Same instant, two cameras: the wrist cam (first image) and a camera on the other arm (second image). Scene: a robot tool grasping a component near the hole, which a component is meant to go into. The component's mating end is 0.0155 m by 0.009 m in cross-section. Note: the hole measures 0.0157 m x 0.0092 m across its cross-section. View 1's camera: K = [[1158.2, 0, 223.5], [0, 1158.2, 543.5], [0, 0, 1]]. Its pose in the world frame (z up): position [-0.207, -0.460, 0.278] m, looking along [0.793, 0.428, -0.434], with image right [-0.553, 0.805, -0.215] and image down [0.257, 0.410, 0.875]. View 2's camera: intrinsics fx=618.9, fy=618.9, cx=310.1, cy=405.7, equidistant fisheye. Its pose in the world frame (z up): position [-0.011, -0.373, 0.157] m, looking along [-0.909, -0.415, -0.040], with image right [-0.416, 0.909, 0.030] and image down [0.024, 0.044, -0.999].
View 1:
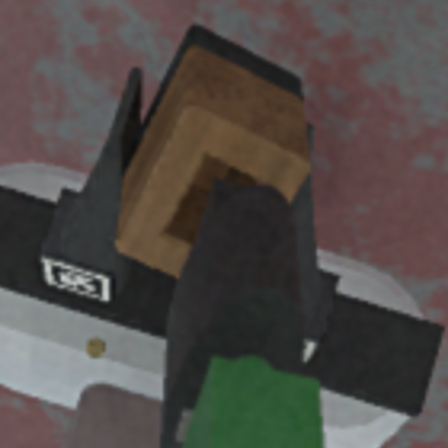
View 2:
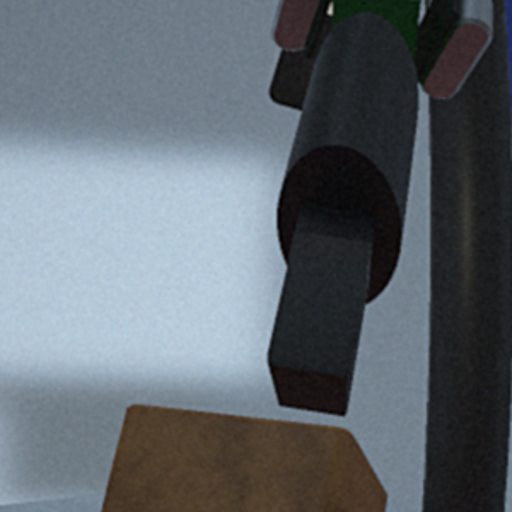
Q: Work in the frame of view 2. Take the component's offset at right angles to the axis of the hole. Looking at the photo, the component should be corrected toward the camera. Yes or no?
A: Yes
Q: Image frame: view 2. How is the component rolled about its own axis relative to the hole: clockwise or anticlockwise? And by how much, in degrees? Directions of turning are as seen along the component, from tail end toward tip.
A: anticlockwise, 11 deg
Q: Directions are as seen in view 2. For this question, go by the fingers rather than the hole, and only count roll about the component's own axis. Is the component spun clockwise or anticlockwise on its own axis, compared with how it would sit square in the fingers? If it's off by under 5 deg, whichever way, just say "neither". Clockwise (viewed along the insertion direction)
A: clockwise
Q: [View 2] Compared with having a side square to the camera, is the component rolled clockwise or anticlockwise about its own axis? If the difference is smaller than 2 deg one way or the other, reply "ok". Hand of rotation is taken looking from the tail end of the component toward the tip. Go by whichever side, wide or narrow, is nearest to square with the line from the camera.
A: clockwise
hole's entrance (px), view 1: (210, 209)
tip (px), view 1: (228, 225)
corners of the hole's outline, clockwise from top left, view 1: (207, 157), (258, 181), (213, 257), (164, 235)
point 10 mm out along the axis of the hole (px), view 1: (210, 242)
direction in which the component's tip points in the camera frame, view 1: [0.00, -0.72, 0.69]
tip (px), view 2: (309, 393)
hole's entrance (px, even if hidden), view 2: (274, 455)
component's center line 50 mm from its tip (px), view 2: (368, 91)
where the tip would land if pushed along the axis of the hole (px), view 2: (295, 464)
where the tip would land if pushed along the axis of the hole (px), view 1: (228, 197)
